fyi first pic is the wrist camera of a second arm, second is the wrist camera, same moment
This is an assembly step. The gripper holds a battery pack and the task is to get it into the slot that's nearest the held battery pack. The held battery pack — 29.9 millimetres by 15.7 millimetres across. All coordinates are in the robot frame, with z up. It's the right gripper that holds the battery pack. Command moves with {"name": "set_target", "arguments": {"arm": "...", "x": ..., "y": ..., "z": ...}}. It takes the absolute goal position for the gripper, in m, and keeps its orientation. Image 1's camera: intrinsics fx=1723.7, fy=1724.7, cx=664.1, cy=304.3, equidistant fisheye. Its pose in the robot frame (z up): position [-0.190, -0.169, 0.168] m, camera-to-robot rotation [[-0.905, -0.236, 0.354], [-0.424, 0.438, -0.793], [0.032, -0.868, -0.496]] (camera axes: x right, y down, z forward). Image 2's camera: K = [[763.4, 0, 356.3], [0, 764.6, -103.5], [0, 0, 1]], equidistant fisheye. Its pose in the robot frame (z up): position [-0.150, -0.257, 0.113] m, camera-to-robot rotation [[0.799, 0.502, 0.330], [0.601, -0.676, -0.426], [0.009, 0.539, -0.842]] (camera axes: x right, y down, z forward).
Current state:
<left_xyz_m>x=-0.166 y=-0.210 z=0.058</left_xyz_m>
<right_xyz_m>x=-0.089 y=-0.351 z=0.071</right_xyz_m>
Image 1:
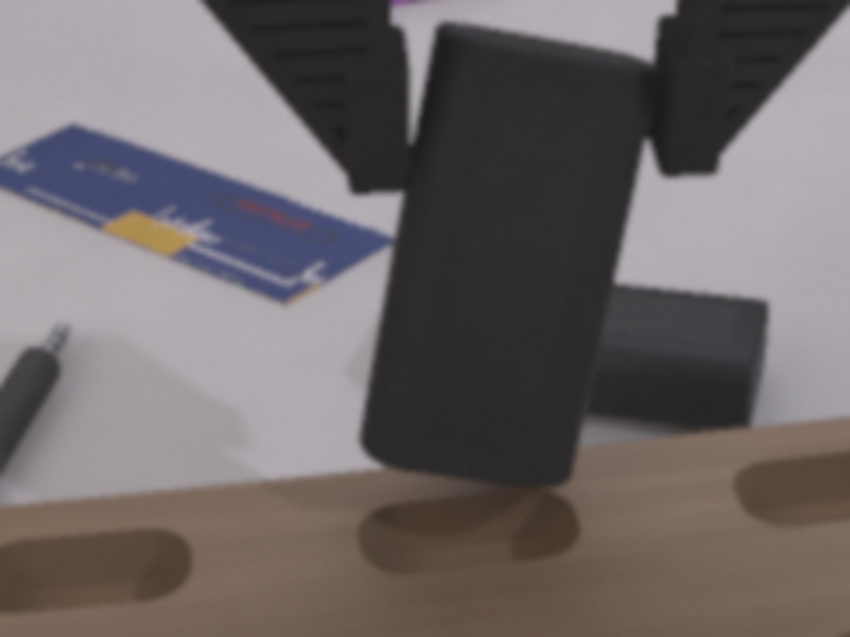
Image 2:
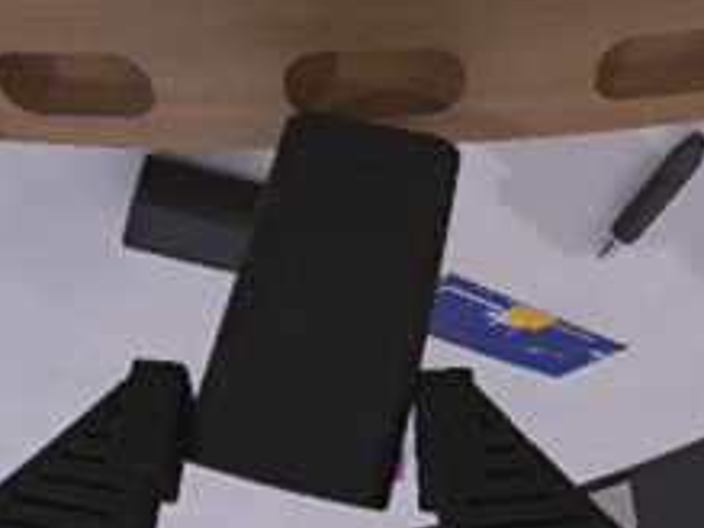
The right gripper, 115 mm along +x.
{"name": "set_target", "arguments": {"arm": "right", "x": 0.026, "y": -0.351, "z": 0.071}}

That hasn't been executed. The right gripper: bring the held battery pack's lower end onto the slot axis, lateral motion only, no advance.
{"name": "set_target", "arguments": {"arm": "right", "x": -0.093, "y": -0.345, "z": 0.071}}
